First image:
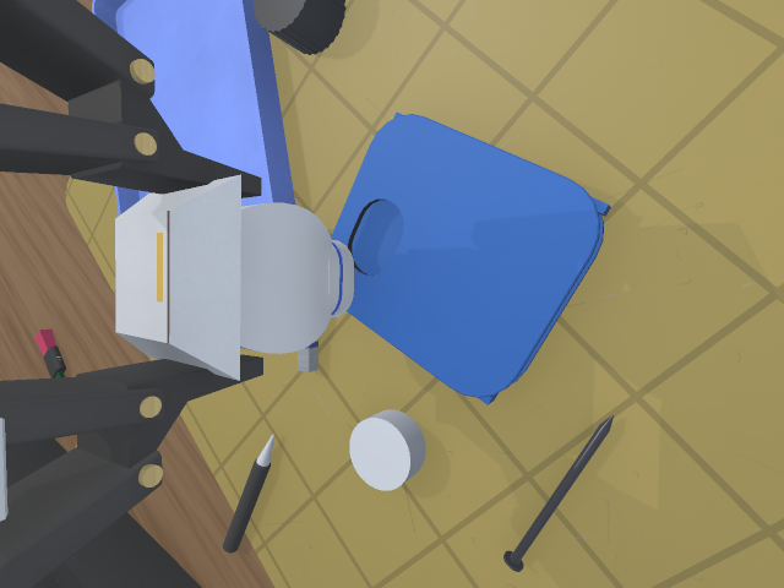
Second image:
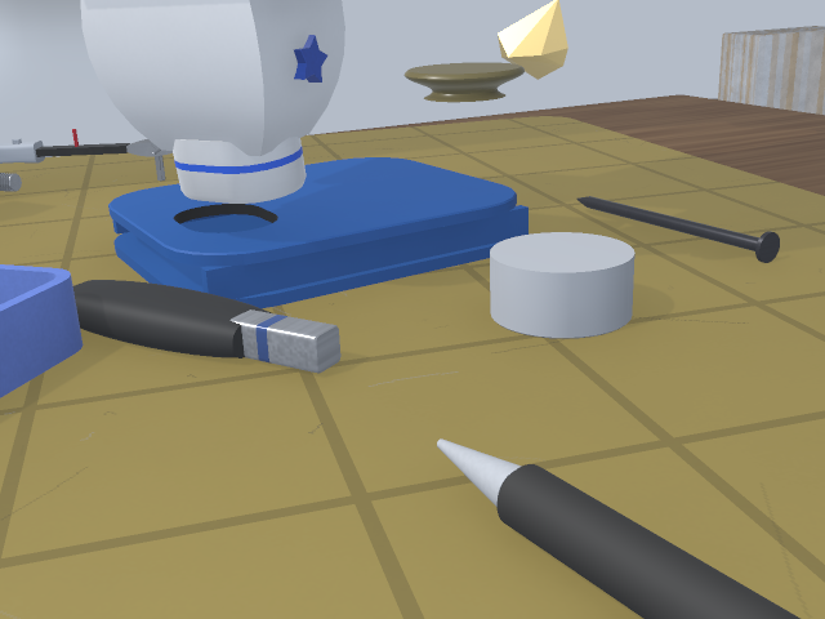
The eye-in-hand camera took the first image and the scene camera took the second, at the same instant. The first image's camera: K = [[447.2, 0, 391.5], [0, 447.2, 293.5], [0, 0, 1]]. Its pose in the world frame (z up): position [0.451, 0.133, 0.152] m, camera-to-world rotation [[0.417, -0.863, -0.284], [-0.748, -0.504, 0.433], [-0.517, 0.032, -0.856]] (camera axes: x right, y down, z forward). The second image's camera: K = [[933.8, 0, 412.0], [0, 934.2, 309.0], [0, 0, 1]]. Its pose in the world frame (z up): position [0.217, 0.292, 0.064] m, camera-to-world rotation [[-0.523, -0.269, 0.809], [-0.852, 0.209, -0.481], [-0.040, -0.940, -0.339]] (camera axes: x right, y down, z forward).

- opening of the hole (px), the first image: (374, 237)
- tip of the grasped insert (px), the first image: (335, 278)
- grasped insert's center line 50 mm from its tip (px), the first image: (207, 277)
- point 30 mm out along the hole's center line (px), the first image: (322, 230)
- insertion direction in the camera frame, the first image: [0.52, -0.03, 0.86]
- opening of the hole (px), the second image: (225, 217)
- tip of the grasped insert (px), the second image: (244, 187)
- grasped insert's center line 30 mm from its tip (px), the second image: (216, 41)
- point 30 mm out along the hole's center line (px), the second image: (210, 84)
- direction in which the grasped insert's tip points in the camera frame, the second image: [0.10, 0.90, 0.42]
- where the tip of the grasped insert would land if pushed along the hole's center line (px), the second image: (249, 235)
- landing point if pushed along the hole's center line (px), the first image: (351, 278)
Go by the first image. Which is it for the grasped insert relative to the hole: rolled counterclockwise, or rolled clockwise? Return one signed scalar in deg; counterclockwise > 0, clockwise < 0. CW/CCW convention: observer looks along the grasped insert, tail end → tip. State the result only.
+28
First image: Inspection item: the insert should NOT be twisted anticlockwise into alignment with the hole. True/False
True
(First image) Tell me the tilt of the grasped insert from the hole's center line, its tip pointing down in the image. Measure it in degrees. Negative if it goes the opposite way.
0
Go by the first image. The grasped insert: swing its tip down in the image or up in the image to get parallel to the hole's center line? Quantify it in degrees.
0°
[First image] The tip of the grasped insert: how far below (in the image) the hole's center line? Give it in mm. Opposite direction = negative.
+16.1
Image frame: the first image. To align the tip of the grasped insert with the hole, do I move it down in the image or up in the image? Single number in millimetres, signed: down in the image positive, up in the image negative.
-16.1
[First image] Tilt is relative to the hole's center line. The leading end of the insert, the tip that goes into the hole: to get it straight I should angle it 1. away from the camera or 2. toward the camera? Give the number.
1
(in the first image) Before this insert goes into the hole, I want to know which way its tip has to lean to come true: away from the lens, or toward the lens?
Away from the lens
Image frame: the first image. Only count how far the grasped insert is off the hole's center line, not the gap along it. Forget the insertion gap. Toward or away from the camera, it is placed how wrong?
Too far away from the camera
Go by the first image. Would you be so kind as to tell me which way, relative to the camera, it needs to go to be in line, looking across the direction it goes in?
Toward the camera
